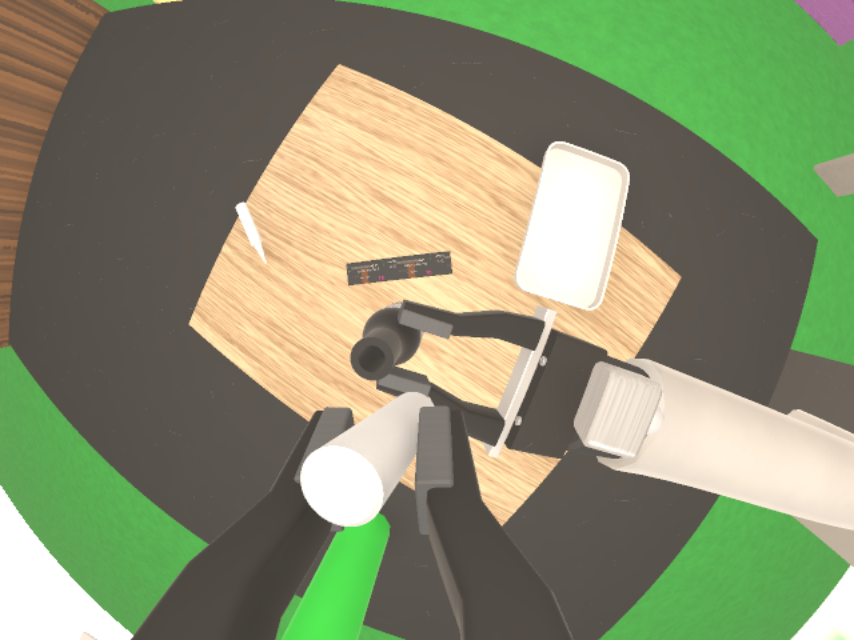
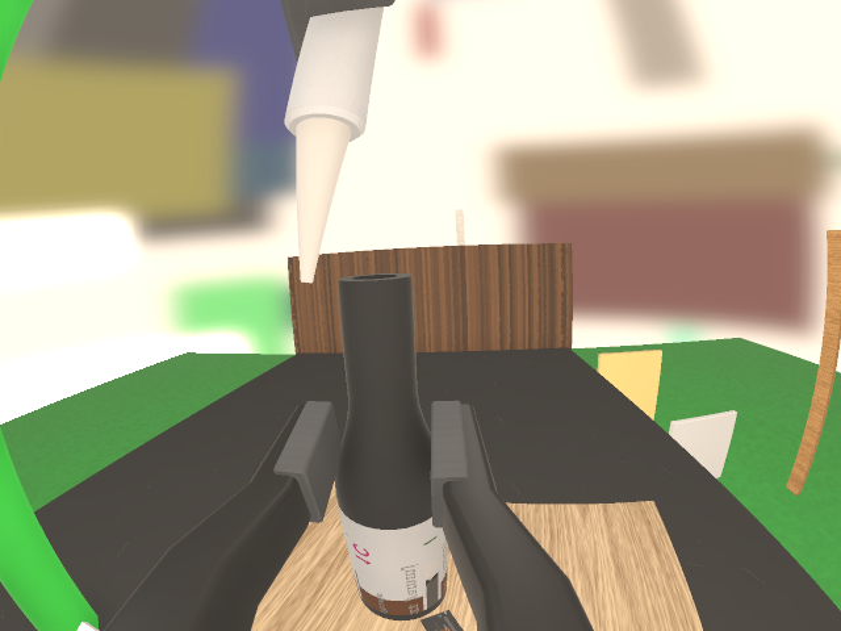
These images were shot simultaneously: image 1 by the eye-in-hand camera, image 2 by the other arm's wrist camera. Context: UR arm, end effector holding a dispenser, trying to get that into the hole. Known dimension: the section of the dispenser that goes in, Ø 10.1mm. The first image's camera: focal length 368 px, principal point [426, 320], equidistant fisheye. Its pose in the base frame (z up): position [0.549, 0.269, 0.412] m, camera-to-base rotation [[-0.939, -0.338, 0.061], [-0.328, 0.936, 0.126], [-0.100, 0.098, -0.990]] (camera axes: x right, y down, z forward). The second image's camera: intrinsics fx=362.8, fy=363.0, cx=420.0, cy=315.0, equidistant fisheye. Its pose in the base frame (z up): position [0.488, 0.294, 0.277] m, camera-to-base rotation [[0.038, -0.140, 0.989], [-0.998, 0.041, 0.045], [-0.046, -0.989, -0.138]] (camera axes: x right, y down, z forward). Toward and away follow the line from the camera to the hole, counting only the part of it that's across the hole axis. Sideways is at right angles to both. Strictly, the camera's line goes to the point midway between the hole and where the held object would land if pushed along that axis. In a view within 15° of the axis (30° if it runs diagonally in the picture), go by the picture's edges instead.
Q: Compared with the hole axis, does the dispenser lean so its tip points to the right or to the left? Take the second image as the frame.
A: left
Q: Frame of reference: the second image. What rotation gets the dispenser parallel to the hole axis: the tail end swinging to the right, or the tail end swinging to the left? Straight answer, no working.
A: left
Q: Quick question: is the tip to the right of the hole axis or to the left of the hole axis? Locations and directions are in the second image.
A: left
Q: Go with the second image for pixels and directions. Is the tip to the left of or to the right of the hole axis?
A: left
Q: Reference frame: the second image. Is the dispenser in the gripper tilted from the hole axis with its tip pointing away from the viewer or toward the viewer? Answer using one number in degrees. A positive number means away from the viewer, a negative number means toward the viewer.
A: -8
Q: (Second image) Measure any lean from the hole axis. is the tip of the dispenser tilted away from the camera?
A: no
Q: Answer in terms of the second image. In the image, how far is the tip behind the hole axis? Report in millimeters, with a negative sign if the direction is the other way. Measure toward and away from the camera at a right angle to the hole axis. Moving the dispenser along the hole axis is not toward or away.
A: -23.5
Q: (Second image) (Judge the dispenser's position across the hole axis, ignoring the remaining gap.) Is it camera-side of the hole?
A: Yes.
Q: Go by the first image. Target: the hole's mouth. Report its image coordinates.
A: [371, 359]
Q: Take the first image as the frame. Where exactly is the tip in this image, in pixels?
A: [428, 399]
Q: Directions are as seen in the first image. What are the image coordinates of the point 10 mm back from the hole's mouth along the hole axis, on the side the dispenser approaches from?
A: [366, 364]
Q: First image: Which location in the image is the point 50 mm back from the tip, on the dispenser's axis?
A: [396, 432]
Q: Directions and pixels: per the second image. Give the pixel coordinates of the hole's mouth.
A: [374, 276]
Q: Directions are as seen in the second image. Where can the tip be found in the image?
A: [306, 282]
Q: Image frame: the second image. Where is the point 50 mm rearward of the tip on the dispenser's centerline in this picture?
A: [341, 38]
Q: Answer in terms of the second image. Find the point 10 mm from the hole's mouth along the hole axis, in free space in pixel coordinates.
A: [372, 234]
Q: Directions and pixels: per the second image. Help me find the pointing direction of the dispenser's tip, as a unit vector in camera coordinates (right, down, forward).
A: [-0.06, 1.00, 0.03]
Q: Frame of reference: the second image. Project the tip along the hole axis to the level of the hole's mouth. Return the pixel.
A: [307, 293]
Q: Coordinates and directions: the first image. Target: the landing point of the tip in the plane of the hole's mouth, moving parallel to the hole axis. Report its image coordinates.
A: [428, 397]
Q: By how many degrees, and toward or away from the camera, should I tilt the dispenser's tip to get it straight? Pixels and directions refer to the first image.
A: 5 degrees, toward the camera.
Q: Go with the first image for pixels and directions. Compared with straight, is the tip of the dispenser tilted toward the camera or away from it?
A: The tip is tilted 5° away from the camera.
